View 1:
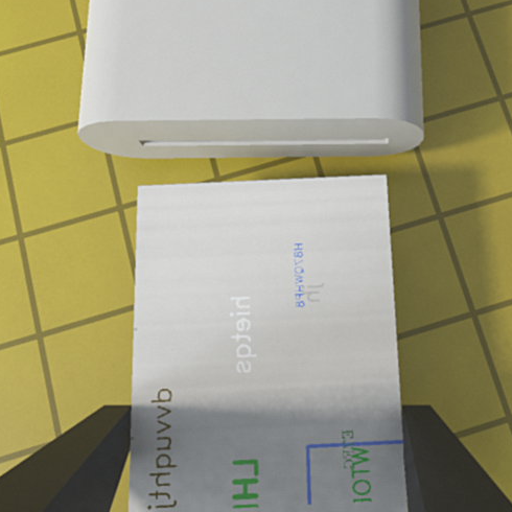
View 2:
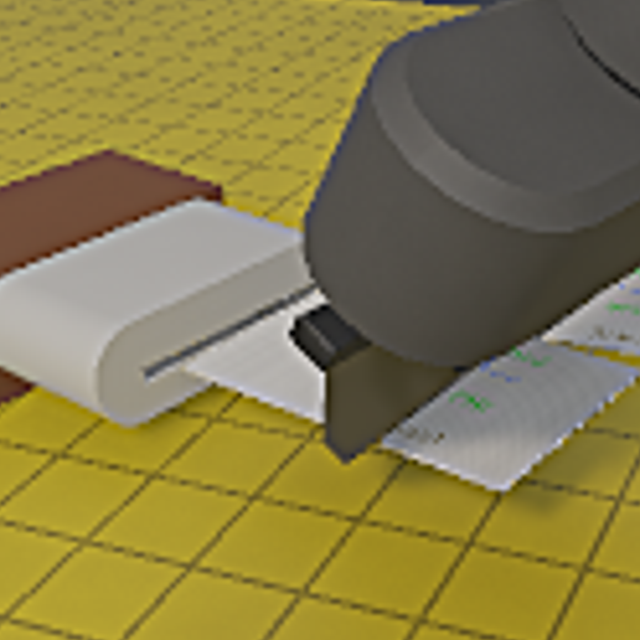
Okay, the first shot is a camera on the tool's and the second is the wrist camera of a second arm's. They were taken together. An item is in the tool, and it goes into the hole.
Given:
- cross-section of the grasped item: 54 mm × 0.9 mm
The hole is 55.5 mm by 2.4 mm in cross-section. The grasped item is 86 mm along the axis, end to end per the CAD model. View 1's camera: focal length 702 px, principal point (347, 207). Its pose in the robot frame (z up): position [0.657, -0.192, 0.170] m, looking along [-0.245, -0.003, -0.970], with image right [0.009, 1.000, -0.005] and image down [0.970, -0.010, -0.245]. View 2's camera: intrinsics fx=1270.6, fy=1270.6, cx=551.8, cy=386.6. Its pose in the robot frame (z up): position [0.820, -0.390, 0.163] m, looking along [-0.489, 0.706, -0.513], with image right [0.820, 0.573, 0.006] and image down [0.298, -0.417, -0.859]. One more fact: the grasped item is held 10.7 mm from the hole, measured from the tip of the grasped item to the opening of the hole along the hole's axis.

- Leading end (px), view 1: (262, 180)
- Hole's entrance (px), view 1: (264, 142)
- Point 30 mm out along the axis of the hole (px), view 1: (261, 271)
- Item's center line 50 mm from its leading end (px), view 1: (266, 419)
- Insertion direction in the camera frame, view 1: [-0.01, -0.97, 0.24]
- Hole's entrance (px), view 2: (238, 328)
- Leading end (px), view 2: (268, 321)
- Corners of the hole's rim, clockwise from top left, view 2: (145, 371), (318, 283), (318, 291), (147, 380)
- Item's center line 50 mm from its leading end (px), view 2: (437, 379)
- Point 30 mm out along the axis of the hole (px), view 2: (329, 364)
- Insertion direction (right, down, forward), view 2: [-0.82, -0.30, 0.49]
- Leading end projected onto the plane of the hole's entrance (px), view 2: (236, 308)
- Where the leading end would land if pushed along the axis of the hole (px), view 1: (263, 134)

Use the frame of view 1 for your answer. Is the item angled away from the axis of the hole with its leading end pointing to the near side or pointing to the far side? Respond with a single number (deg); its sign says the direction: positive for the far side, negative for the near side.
1

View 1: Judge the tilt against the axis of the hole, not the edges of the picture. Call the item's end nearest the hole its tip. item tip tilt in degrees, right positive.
-2

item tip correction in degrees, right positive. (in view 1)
2

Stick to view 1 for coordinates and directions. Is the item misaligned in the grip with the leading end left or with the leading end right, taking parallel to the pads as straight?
Left

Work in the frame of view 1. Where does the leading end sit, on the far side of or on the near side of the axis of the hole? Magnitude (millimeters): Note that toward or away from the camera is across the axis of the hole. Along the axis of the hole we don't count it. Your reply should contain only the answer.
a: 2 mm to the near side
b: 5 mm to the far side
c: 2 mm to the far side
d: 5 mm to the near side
d

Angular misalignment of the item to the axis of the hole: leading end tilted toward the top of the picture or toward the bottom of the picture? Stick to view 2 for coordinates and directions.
Down

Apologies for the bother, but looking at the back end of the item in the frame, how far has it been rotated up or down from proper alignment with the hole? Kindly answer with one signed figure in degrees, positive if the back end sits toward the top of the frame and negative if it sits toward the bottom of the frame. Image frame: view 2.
+2°

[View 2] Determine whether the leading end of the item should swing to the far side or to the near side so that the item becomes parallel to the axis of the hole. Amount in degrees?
Far side, 1°

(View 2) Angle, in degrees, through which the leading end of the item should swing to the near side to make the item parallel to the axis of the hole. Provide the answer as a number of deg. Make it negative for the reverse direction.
-1
